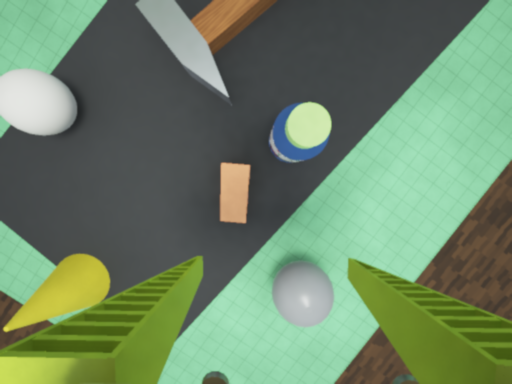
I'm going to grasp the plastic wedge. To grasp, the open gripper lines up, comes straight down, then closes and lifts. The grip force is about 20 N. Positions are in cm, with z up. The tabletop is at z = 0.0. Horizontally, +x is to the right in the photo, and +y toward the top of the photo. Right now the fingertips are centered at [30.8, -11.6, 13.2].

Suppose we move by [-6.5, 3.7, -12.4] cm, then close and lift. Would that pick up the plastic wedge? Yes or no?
No

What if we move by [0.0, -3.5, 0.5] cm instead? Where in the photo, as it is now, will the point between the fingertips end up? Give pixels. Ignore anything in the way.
[275, 336]

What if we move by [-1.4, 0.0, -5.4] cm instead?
[251, 237]

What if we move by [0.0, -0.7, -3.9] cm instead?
[270, 253]

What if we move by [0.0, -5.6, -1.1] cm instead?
[273, 350]

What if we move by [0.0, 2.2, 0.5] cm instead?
[276, 227]

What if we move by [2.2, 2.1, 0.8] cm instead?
[321, 230]

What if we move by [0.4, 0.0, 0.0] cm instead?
[283, 267]

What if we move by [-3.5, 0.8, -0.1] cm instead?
[208, 251]
